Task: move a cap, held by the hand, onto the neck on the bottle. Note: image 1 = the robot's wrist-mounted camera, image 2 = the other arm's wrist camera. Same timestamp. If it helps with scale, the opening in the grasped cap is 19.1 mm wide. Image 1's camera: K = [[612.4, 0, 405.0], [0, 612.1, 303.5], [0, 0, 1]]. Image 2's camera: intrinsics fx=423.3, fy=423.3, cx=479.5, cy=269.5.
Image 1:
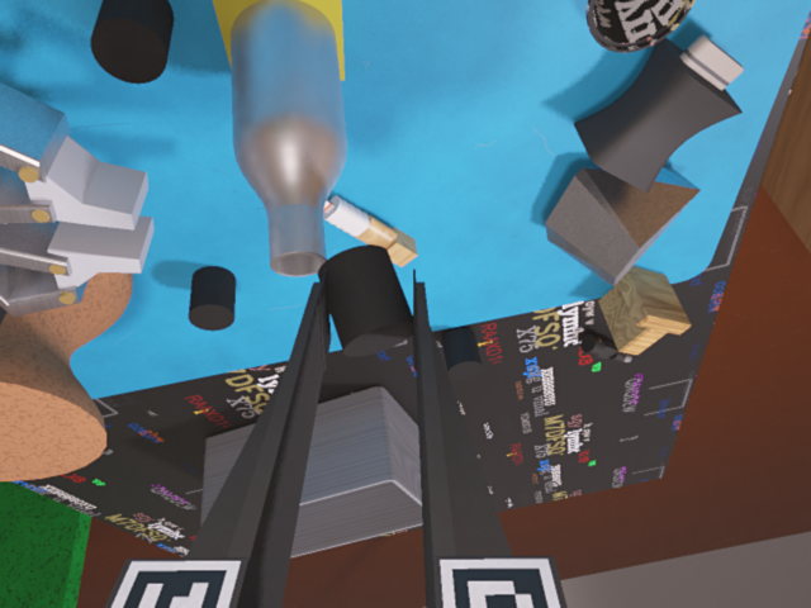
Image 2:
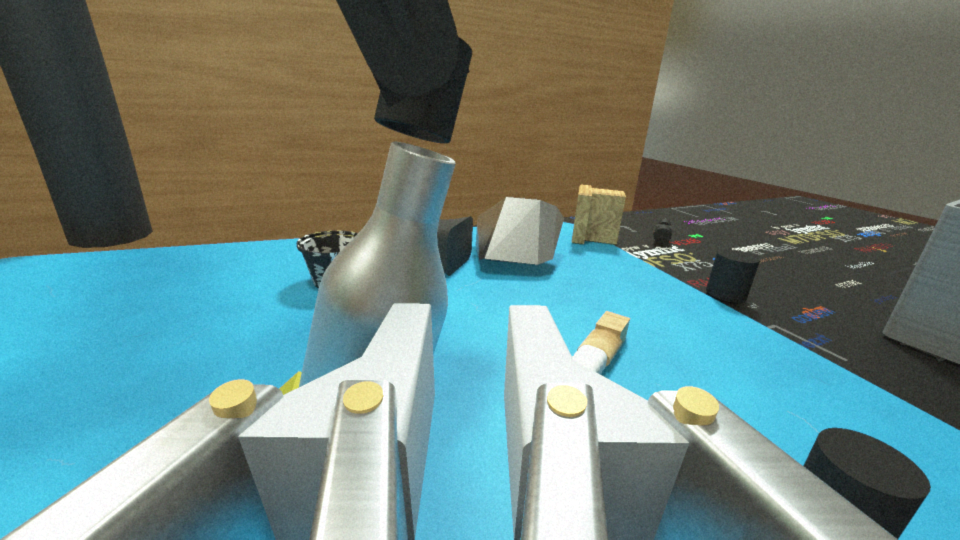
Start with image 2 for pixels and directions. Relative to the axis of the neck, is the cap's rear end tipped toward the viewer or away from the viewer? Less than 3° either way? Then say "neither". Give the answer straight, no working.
away
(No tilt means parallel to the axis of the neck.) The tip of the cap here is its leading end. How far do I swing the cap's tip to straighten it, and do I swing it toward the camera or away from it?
13°, away from the camera
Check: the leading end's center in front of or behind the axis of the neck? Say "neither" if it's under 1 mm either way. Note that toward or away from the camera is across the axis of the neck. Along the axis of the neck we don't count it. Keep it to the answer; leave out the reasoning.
behind
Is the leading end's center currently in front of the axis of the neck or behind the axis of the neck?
behind
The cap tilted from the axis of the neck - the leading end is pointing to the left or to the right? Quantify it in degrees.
right, 1°
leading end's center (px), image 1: x=353, y=264
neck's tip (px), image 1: x=298, y=265
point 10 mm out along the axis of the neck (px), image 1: x=300, y=295
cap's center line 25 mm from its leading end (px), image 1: x=379, y=338
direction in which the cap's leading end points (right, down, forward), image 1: [-0.34, -0.88, 0.34]
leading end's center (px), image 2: x=412, y=131
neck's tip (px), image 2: x=424, y=151
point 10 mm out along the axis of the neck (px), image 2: x=434, y=112
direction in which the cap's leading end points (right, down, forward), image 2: [-0.26, 0.96, 0.13]
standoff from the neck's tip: 3 mm
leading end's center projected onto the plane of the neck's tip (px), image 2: x=410, y=140
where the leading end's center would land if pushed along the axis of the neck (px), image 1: x=352, y=256
